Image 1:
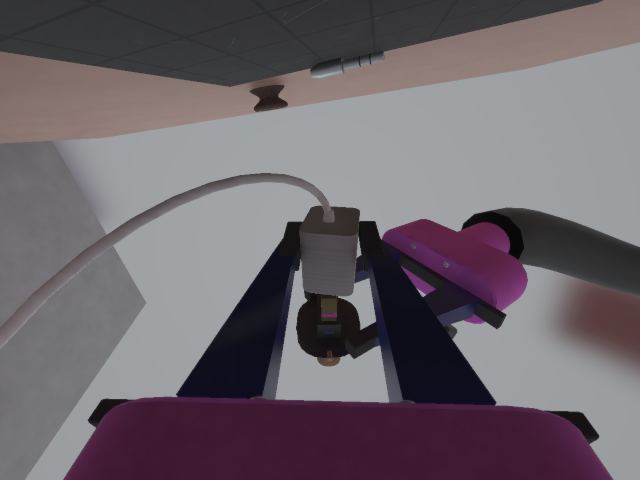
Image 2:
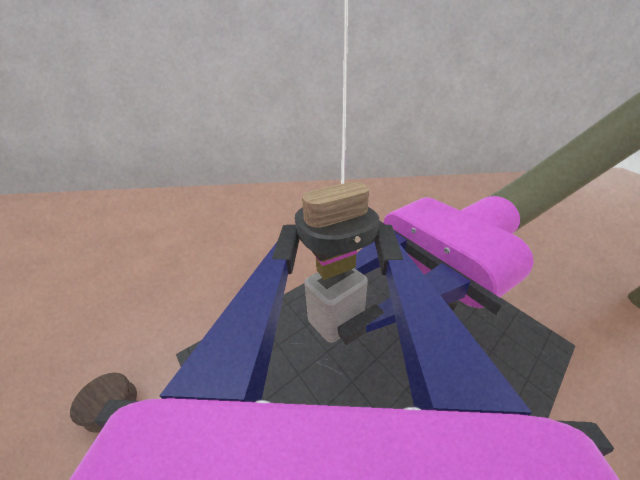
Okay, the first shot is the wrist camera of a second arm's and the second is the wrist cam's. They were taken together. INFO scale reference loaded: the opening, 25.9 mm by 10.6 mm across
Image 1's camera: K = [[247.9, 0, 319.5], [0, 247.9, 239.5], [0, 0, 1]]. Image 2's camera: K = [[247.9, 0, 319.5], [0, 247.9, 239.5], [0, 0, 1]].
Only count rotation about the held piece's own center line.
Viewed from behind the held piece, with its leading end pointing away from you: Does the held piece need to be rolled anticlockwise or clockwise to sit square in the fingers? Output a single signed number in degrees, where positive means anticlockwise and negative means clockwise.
-30.1
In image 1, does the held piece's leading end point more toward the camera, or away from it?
toward
